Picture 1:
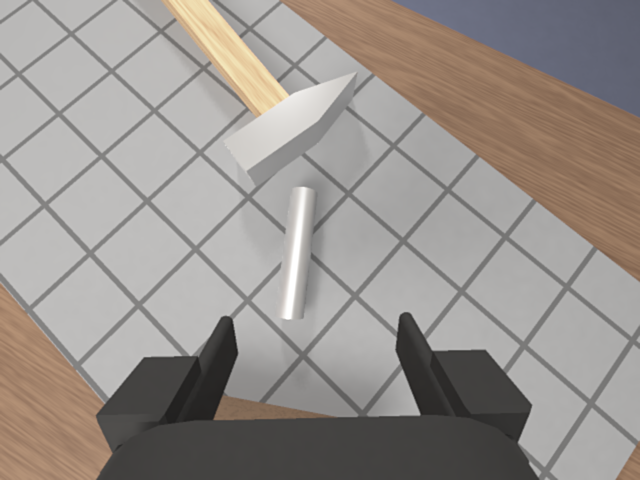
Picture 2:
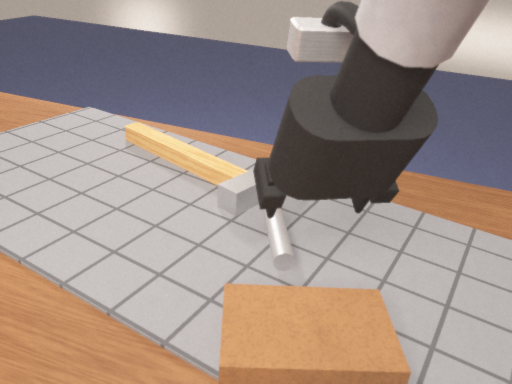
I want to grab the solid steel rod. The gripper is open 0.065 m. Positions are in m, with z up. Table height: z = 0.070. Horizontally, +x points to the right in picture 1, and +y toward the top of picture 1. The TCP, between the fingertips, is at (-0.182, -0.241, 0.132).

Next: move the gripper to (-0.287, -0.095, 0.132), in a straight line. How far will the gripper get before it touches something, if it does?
All the way
